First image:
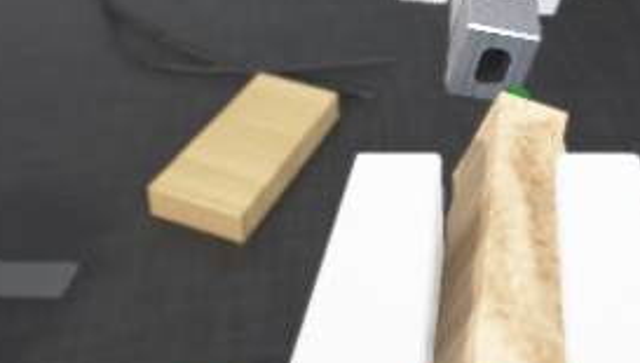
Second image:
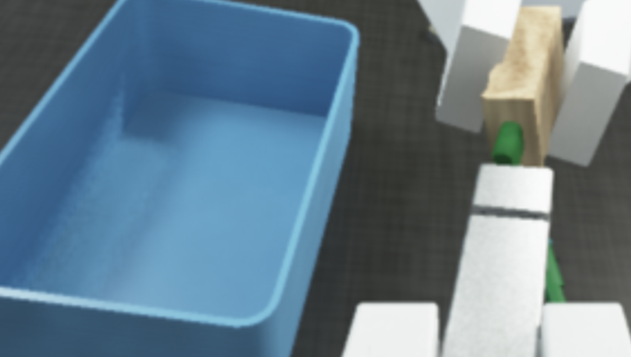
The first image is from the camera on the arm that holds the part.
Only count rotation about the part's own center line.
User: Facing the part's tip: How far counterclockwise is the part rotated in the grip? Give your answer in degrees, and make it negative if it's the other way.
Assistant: 22
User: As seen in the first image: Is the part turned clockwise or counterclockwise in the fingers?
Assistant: clockwise
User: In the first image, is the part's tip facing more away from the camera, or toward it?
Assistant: away
